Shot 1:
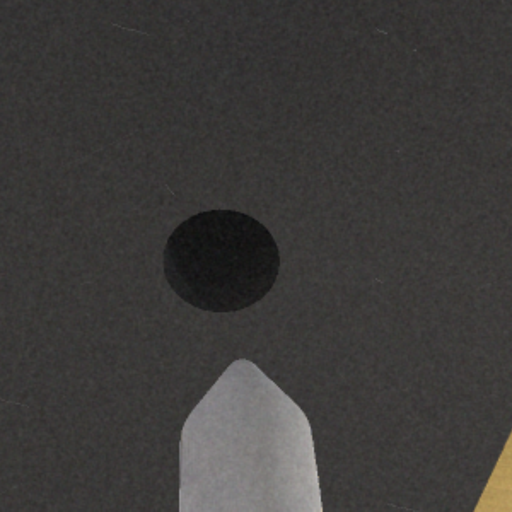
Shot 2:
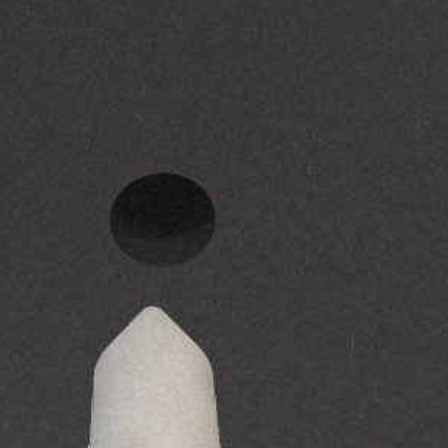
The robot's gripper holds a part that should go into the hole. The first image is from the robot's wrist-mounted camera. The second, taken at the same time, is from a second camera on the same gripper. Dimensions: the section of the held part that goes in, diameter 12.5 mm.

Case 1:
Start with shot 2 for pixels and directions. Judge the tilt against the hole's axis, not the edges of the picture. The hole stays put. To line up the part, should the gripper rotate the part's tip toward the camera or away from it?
Rotate the tip 1.8° toward the camera.
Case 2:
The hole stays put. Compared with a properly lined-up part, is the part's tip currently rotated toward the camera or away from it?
The tip is rotated 1.8° away from the camera.
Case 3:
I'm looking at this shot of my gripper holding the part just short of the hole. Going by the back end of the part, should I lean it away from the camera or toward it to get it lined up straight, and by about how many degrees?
Away from the camera, 1.8°
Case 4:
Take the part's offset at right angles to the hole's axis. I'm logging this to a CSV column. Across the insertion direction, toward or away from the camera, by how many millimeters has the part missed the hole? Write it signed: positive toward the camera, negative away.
2.1
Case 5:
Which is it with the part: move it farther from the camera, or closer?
Move it farther from the camera, 2.1 mm.
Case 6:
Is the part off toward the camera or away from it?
toward
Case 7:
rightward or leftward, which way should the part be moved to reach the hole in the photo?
rightward
